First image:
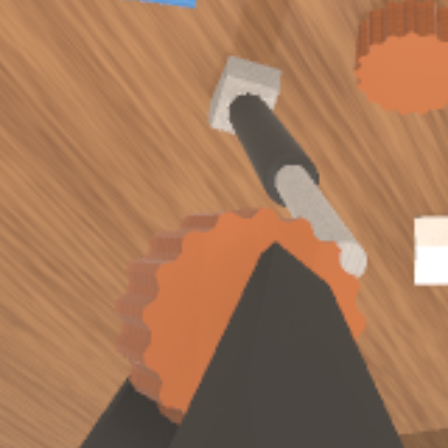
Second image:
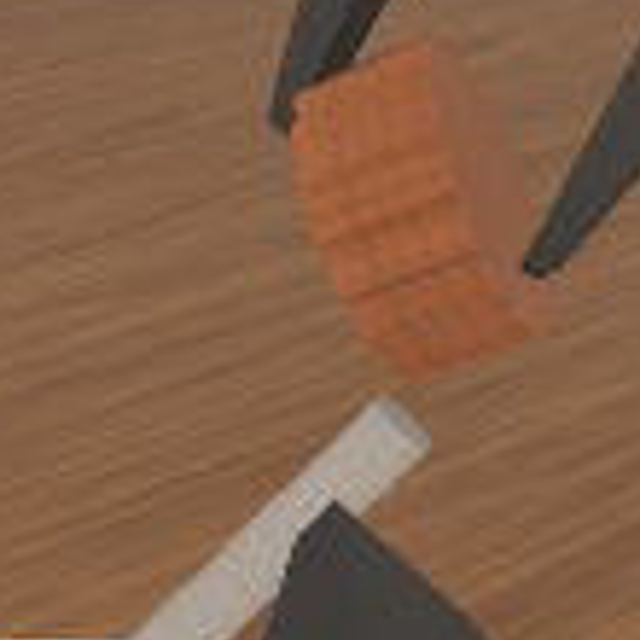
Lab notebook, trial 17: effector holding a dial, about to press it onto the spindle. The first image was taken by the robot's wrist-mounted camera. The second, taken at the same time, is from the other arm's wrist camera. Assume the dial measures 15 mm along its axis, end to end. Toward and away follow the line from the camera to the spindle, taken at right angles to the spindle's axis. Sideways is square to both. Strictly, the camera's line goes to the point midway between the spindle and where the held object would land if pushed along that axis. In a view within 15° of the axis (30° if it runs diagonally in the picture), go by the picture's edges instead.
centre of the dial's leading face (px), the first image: [220, 321]
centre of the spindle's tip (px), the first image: [344, 262]
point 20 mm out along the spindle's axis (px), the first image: [374, 309]
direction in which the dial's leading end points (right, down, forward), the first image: [-0.44, 0.07, 0.89]
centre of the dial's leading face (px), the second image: [362, 235]
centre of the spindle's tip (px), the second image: [404, 422]
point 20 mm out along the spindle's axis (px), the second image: [544, 288]
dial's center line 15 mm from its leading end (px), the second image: [490, 185]
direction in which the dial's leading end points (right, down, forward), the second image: [-0.88, 0.31, 0.37]
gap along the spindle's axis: 8 mm
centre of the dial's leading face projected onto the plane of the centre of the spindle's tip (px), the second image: [313, 284]
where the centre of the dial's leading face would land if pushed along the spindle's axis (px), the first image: [216, 302]
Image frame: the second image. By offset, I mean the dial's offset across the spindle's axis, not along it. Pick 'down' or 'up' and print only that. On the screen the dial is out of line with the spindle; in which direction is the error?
up
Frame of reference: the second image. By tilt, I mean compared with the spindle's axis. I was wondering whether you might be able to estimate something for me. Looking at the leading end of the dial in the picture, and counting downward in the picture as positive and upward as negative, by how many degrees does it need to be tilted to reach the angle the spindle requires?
+23.2°
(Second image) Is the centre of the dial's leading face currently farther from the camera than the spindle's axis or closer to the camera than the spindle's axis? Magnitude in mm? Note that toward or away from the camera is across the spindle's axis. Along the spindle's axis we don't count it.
farther, 14 mm
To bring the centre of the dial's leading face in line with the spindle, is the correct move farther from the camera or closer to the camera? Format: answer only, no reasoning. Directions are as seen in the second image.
closer
